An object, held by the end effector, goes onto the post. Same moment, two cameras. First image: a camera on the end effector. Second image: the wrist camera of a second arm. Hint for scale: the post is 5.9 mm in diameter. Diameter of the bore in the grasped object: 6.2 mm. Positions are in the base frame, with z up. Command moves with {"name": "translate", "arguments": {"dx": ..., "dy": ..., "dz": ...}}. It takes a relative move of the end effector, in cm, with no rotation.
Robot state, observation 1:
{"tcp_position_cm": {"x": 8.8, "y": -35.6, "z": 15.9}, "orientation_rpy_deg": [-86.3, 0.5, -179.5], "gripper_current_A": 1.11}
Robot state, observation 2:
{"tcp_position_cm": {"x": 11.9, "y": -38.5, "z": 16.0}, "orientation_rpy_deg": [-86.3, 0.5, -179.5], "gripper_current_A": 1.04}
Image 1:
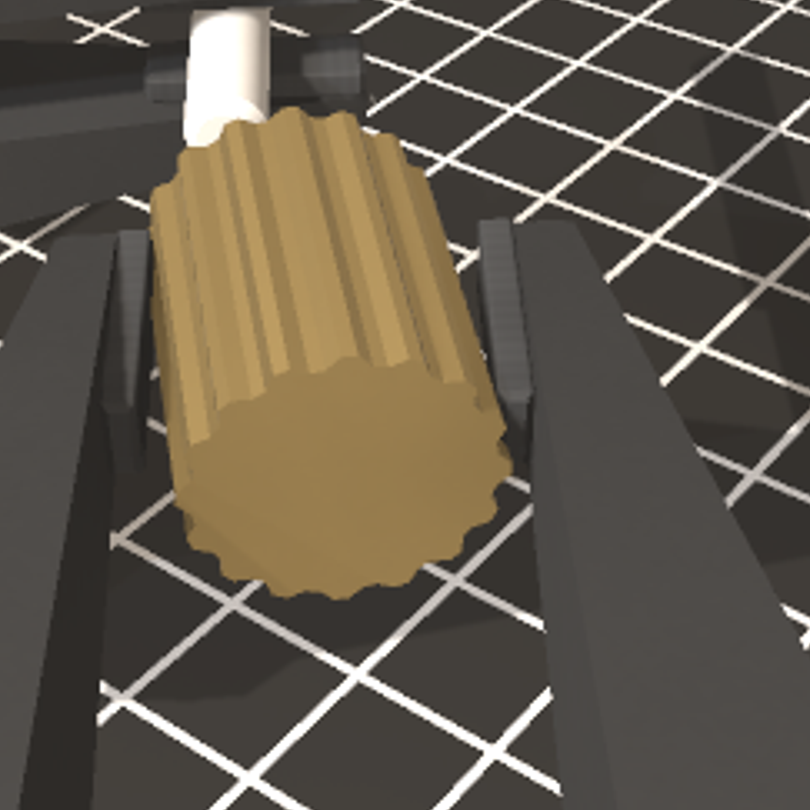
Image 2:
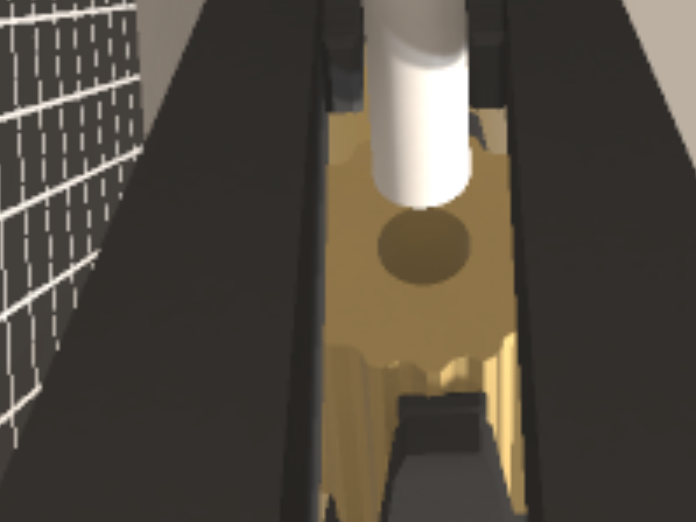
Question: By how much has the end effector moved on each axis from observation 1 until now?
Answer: {"x": 3.1, "y": -2.9, "z": 0.1}

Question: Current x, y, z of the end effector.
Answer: {"x": 11.9, "y": -38.5, "z": 16.0}

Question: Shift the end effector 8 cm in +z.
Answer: {"name": "translate", "arguments": {"dx": 0.0, "dy": 0.0, "dz": 8.0}}

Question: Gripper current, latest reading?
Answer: 1.04 A
